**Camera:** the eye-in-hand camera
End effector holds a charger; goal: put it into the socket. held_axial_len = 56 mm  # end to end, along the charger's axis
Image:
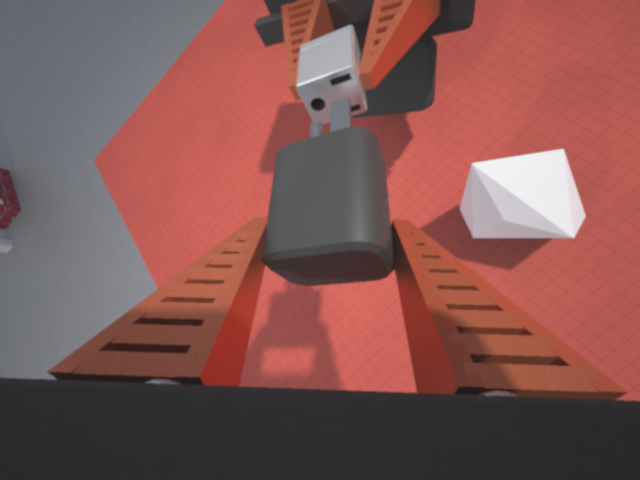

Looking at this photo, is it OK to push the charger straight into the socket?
Yes. It's lined up and straight, so push it straight in.

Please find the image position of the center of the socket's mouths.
(332, 99)

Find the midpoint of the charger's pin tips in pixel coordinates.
(332, 120)

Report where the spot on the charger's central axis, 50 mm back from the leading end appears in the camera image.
(329, 250)

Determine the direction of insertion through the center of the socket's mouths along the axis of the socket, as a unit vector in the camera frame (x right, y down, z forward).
[0.03, -0.90, 0.43]

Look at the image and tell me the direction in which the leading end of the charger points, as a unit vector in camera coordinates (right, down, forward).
[0.03, -0.90, 0.44]

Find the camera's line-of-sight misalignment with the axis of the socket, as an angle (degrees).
37.5°

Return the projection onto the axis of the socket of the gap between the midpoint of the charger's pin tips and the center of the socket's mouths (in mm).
11 mm

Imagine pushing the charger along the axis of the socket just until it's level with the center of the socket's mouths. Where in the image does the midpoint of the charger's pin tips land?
(332, 99)

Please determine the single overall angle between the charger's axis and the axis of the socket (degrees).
0.3°
